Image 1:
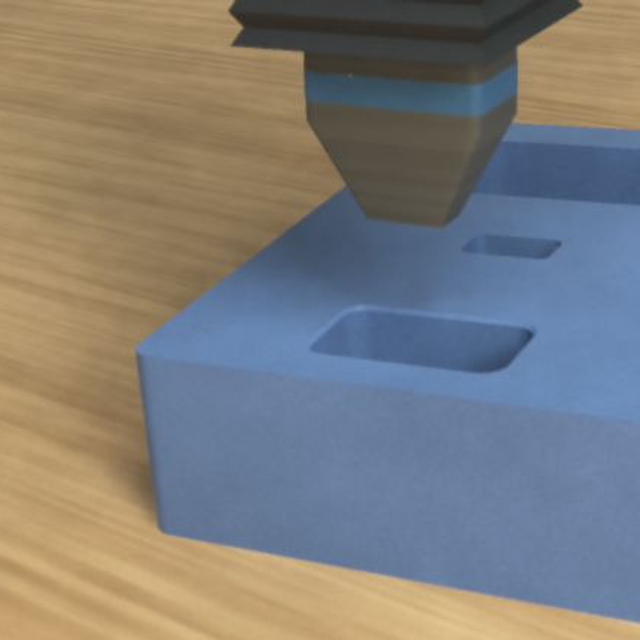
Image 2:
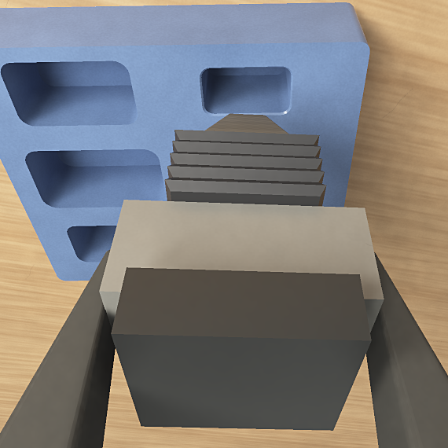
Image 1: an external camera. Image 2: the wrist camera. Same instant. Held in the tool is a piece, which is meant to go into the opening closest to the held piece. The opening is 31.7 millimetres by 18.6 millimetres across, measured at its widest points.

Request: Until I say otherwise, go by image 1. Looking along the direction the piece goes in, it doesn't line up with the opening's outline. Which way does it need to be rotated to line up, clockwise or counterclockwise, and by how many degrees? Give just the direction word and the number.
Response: counterclockwise 3
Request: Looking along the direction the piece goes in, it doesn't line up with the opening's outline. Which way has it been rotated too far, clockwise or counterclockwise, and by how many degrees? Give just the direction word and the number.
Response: clockwise 3
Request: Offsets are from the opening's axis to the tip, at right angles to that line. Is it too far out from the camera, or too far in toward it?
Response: Too far in toward the camera, 0.7 mm.
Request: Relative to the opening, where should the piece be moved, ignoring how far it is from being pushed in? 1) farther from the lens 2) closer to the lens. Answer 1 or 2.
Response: 1
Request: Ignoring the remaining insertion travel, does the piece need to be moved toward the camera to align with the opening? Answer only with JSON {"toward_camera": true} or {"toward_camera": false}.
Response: {"toward_camera": false}
